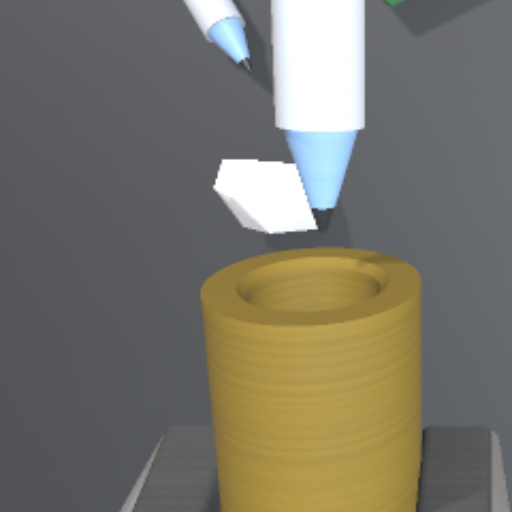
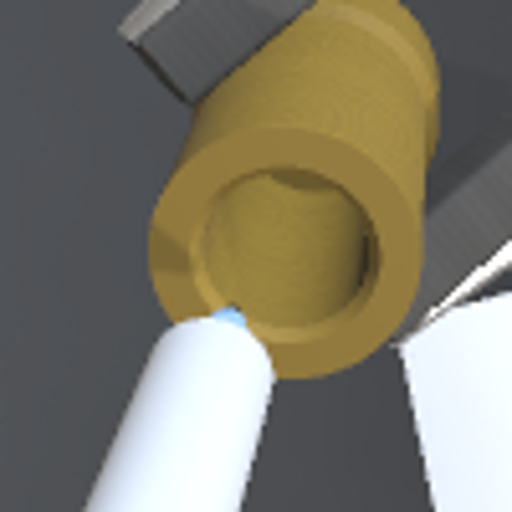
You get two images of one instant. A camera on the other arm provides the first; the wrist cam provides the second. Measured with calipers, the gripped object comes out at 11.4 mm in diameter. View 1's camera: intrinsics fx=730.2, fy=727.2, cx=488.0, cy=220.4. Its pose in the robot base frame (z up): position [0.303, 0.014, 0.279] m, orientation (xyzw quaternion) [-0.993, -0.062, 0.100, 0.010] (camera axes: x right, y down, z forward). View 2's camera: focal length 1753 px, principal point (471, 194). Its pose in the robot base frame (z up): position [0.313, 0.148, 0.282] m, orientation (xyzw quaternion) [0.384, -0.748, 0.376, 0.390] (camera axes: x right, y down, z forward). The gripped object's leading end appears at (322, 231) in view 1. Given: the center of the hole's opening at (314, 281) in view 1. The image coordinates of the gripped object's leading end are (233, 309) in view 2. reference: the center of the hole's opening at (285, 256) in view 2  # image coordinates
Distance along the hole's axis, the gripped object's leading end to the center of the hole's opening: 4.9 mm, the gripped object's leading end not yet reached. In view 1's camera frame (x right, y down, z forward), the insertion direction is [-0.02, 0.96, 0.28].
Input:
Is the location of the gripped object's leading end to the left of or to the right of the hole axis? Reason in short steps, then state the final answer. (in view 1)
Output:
Leading end at (322, 231), hole at (314, 281)
Gap along the axis ≈ 4.9 mm
Pushed straight in, it lands at (324, 265)
Its miss has a component of 10.7 px to the right
Scale that way ≈ 7.73 px/mm
Offset = 10.7 / 7.73 = 1.4 mm
Final answer: right
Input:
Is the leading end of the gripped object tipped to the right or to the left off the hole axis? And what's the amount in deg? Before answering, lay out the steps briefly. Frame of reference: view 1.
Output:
Leading end at (322, 231)
20 mm back along its center line: (320, 81)
If it were straight, that would be at (316, 82)
The difference has a component of 3.5 px to the right
At about 8.05 px/mm, that's 3.5 / 8.05 = 0.4 mm
Its tail end leans asin(0.4 / 20) = 1° that way, so its leading end points to the left
Final answer: 1 degree left
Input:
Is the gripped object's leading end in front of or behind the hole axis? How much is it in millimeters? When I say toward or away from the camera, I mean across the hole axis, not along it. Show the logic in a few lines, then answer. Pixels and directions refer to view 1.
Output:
View 1: leading end at (322, 231), hole at (314, 281)
View 2: leading end at (233, 309), hole at (285, 256)
Let g be the gap along the axis, d the offset away from view 1's camera, and s the offset to the right in view 1
s ≈ 1.4 mm
In view 1 it looks 6.7 mm out along the axis: 0.93 g + 0.36 d = 6.7
In view 2 it looks 6.2 mm out along the axis: 0.39 g + 0.82 d - 0.41 s = 6.2
Solving: g = 4.9 mm, d = 5.9 mm
Final answer: 5.9 mm behind
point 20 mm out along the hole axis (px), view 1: (307, 128)
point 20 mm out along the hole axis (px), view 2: (265, 342)
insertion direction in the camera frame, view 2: [-0.01, -0.35, 0.94]
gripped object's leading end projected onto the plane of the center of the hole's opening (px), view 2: (239, 289)
